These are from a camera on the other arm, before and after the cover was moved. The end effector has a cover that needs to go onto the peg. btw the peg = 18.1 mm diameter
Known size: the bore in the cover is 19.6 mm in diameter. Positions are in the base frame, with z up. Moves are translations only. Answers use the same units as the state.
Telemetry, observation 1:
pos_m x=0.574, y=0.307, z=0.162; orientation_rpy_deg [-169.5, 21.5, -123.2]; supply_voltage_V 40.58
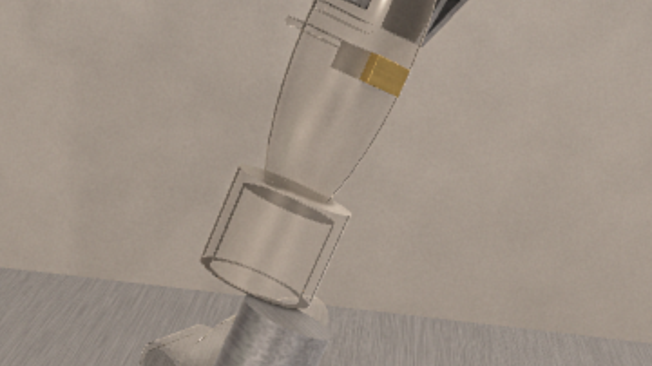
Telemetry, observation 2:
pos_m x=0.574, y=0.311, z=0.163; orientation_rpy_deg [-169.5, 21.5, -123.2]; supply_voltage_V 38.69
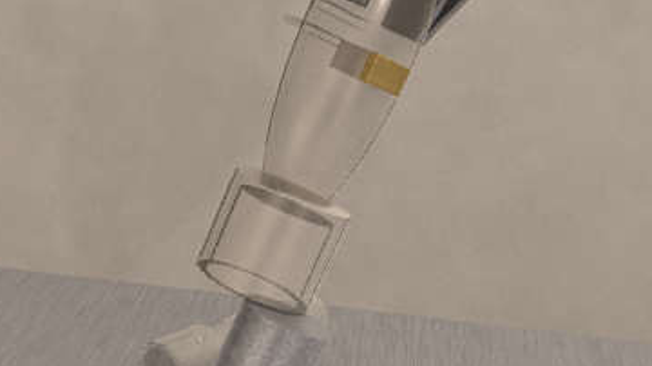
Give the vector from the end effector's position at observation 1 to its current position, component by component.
x=0.000, y=0.004, z=0.001
